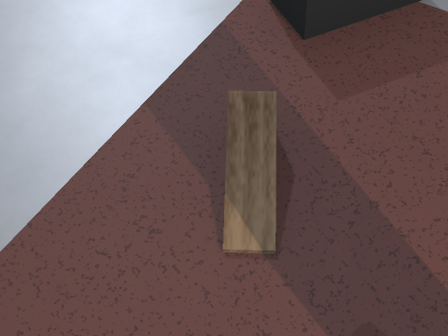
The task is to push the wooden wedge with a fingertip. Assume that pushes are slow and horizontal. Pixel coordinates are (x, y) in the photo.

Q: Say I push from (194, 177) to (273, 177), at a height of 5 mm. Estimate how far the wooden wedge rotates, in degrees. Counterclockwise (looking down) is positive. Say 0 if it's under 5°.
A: 44
